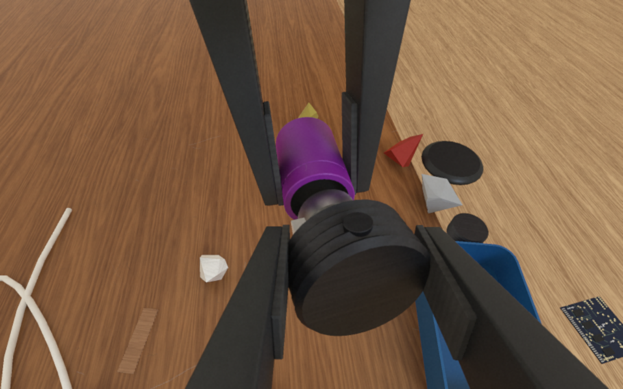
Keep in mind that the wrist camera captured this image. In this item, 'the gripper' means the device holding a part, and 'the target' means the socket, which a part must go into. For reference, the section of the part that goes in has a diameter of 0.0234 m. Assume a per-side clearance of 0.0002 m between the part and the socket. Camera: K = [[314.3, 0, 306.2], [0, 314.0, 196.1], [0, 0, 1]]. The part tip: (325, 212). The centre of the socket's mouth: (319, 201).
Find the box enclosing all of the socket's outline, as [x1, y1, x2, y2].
[290, 179, 348, 221]
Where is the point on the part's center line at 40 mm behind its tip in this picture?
(366, 293)
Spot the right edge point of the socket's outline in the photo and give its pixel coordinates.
(348, 194)
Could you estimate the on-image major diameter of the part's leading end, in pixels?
56 px
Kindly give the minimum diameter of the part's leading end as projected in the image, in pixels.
41 px
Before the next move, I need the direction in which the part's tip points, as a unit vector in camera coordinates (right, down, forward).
[-0.26, -0.57, 0.78]
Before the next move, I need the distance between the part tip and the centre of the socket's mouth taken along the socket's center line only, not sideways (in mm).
4.2 mm
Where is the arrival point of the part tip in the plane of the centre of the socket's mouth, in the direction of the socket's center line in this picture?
(323, 205)
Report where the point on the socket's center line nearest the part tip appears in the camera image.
(321, 209)
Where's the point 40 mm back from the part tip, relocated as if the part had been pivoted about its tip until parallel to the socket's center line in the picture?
(350, 306)
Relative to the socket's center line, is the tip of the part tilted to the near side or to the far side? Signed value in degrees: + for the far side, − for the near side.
6
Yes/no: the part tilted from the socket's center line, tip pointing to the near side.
no
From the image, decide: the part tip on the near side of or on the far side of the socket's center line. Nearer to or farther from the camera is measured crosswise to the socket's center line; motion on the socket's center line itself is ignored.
far side
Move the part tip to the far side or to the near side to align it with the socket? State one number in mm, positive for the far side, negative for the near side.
-2.5
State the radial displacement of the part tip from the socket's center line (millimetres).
2.8 mm
